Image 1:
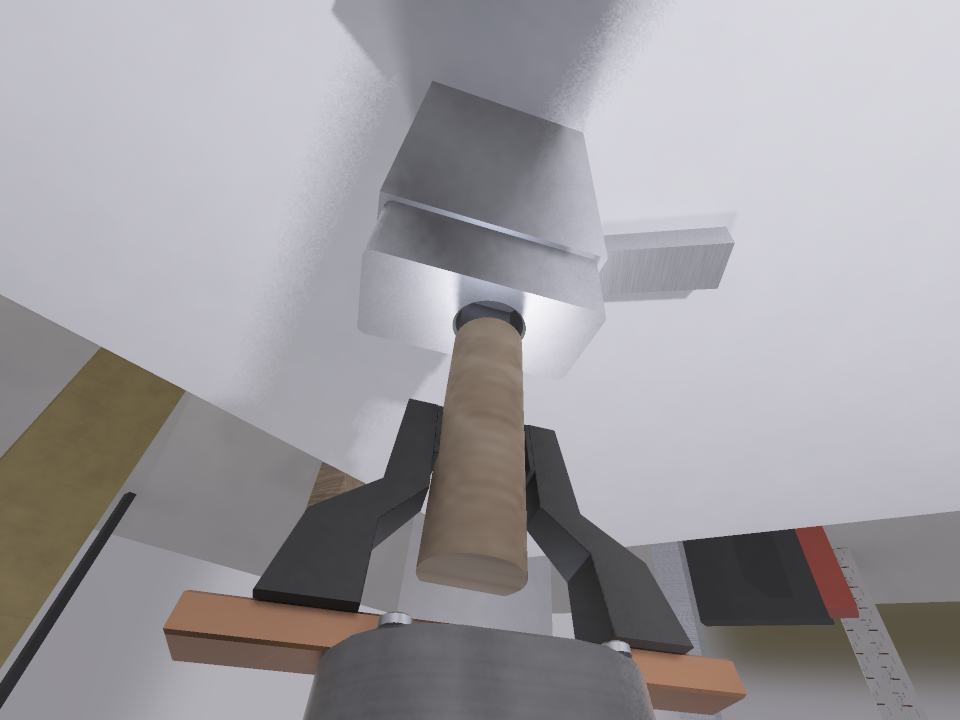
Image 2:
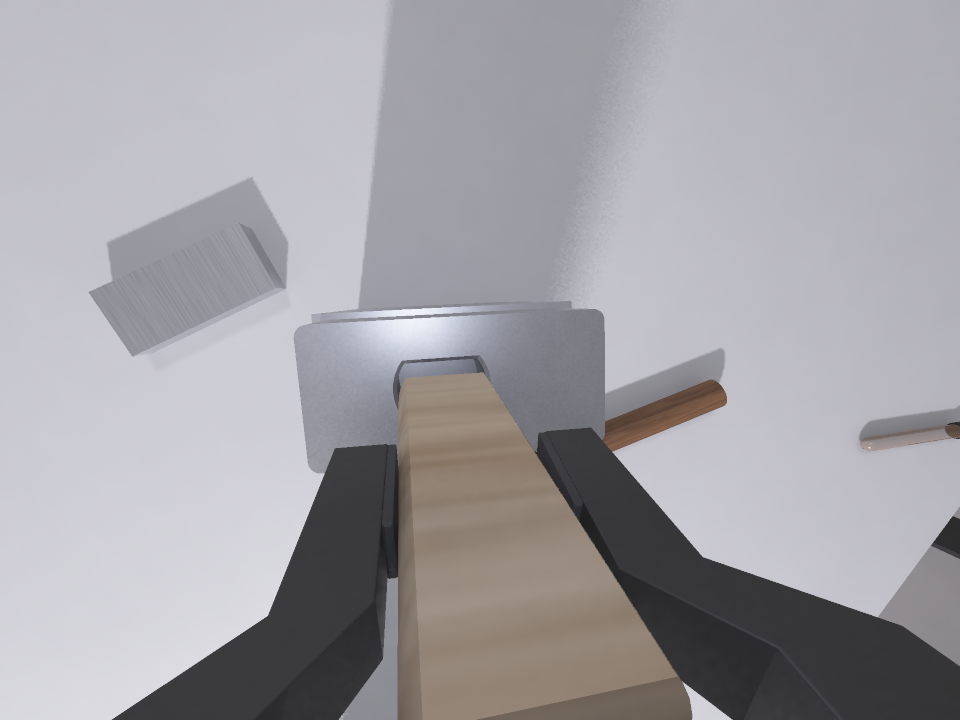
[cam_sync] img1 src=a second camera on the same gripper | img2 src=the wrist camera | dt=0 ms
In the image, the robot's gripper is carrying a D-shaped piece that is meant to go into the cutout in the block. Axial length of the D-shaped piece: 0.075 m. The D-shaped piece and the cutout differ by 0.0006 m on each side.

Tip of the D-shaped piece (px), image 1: [488, 345]
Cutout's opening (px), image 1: [488, 328]
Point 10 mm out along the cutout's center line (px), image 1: [486, 349]
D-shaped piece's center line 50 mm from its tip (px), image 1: [479, 471]
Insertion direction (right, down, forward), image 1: [0.08, -0.76, 0.64]
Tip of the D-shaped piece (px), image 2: [446, 400]
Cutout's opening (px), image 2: [443, 388]
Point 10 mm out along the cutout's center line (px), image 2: [446, 396]
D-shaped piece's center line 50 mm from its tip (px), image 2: [486, 538]
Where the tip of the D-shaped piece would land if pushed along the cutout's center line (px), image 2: [443, 392]
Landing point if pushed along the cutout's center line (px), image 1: [489, 326]
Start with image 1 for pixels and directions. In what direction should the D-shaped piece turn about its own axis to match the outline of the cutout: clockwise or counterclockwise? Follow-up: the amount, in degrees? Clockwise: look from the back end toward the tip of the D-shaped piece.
Counterclockwise, 1°
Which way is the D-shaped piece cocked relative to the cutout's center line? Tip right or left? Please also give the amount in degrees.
Left, 1°
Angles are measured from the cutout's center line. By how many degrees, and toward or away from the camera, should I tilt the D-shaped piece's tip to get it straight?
8 degrees, toward the camera.
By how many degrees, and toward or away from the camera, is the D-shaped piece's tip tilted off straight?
8 degrees, away from the camera.
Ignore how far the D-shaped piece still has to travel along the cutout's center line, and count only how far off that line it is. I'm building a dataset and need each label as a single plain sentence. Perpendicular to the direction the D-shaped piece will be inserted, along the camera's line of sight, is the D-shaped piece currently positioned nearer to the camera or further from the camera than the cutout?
It is positioned nearer to the camera.
